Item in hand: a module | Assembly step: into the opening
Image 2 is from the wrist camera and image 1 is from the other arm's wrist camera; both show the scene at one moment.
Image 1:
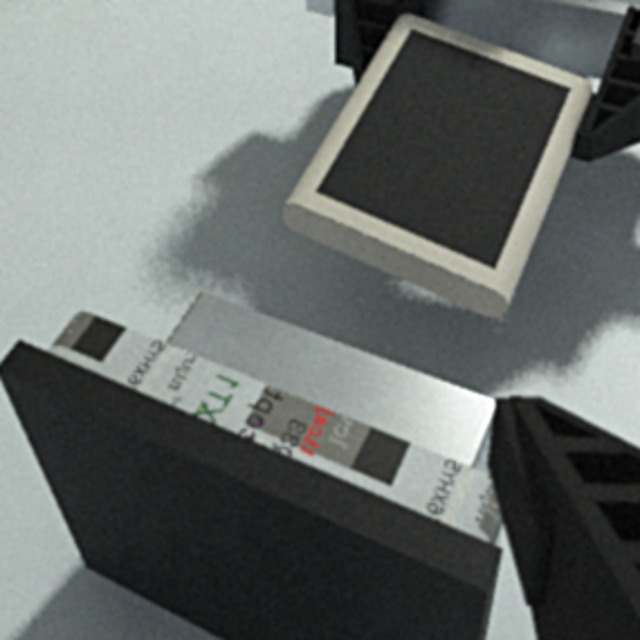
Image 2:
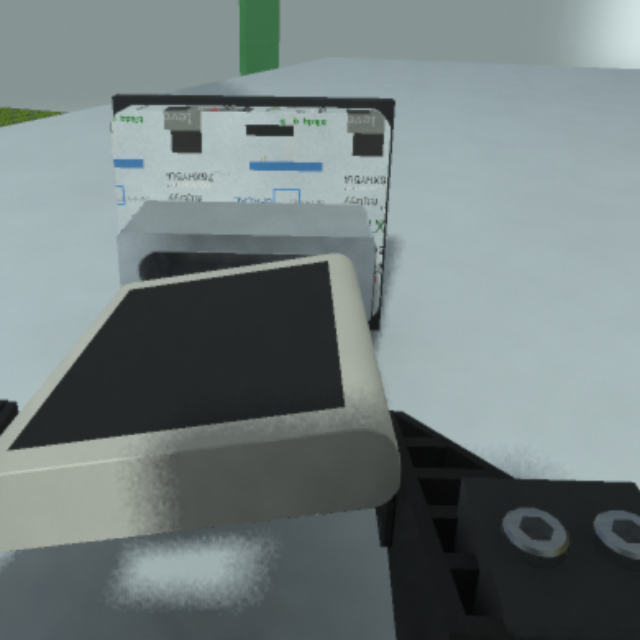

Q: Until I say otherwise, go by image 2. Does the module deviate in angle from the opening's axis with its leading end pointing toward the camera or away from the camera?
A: Away
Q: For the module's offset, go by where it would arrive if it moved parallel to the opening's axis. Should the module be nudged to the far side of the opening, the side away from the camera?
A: Yes
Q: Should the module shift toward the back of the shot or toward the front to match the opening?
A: Toward the back
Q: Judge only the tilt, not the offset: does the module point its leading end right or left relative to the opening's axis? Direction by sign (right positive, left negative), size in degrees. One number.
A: 1
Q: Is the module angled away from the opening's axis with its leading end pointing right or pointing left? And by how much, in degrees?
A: Right, 1 deg
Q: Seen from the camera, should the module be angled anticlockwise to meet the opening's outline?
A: No
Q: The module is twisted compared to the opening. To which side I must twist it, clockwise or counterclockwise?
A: Clockwise
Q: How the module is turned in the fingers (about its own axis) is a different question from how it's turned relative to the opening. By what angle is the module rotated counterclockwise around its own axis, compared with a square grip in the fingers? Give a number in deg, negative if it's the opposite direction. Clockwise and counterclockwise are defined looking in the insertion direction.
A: 10
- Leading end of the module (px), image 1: (390, 260)
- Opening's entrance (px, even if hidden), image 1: (341, 377)
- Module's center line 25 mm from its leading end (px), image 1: (431, 179)
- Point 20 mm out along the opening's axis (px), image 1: (378, 306)
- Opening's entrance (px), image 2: (245, 278)
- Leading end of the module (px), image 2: (235, 291)
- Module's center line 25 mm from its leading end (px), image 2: (220, 338)
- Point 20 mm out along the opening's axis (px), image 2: (238, 312)
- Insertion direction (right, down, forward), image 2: [0.03, -0.35, 0.94]
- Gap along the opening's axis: 26.8 mm
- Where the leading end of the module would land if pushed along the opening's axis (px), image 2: (245, 248)
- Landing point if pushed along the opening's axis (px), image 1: (340, 353)
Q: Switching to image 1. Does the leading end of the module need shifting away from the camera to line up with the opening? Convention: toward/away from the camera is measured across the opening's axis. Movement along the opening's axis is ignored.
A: Yes
